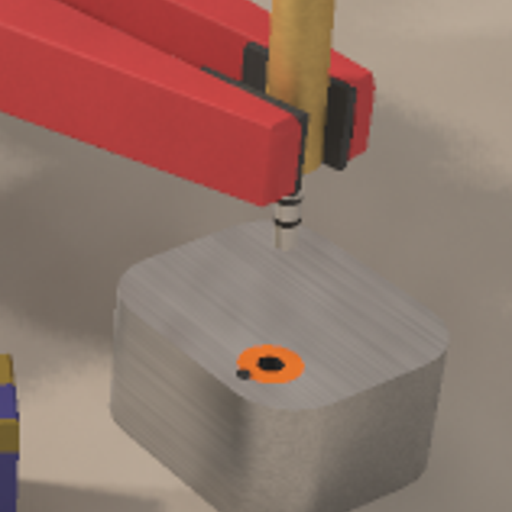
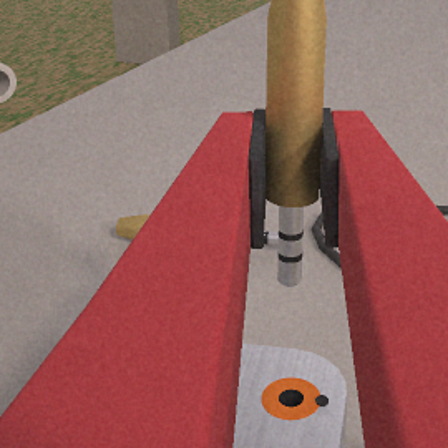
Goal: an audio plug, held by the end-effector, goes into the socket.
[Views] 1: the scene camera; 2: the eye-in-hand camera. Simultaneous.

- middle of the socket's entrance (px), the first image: (270,364)
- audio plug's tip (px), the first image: (285,246)
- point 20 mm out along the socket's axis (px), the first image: (284,247)
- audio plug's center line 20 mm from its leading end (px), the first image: (294,121)
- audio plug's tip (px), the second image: (289,282)
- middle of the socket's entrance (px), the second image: (291,398)
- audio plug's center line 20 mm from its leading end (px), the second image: (293,155)
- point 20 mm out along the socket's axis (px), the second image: (289,282)
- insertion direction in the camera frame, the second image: [0.01, 0.96, 0.27]
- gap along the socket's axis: 20.1 mm
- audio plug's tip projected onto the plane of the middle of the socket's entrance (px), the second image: (290,398)
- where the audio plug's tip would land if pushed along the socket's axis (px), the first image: (270,364)
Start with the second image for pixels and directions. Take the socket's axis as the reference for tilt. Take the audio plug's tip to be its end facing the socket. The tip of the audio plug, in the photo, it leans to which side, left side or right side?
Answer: left
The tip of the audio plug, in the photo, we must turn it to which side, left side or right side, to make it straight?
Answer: right
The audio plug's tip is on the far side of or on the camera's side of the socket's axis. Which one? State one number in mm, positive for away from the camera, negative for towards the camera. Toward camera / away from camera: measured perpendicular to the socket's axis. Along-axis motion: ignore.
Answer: 0.0
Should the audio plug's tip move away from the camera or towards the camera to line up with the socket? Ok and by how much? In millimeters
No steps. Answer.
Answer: 0.0 mm
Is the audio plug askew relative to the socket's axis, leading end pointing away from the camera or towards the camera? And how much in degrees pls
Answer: 1° away
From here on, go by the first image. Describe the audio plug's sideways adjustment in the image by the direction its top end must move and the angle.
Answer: Right, 2°
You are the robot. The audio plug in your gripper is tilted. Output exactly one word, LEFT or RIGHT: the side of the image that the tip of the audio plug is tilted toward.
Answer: RIGHT
